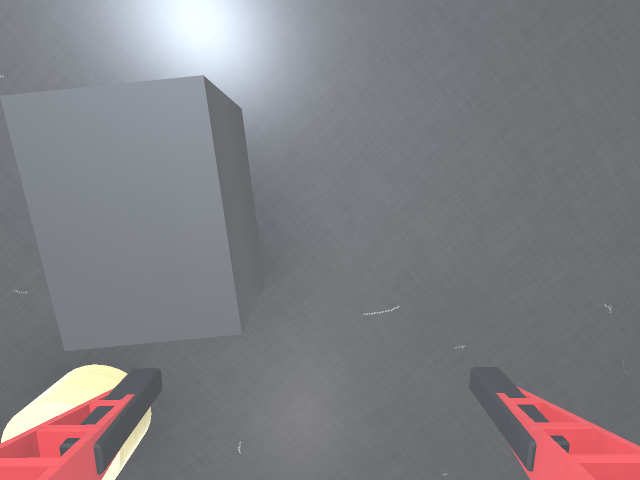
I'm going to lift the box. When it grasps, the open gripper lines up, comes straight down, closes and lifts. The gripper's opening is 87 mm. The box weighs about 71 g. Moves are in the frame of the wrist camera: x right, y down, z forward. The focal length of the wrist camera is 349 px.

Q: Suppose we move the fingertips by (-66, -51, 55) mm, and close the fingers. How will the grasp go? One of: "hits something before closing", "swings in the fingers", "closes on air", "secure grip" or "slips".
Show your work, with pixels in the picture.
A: Open fingertips: (68, 214) and (266, 214)
Their height above the table: 13 mm
Way in: clear.
The fingers overlap it by 42 mm from their tips.
Width at the pads: 61 mm
Once gripped, the pads press on it about 5° from head-on.
Weight: about 71 g
Center of mass: (165, 213), 2 mm horizontally from the middle of where it's gripped
The pads can hold that.
Answer: secure grip

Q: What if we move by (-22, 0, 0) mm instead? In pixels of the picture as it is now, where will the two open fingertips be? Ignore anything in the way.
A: (85, 379) and (392, 378)

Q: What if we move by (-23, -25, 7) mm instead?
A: (96, 289) and (384, 288)

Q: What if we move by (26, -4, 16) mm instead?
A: (263, 346) and (526, 345)

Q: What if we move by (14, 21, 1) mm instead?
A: (211, 452) and (514, 450)

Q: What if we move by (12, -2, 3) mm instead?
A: (208, 369) and (506, 368)

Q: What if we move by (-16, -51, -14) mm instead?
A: (70, 193) and (429, 194)

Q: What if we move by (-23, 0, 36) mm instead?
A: (146, 341) and (370, 341)
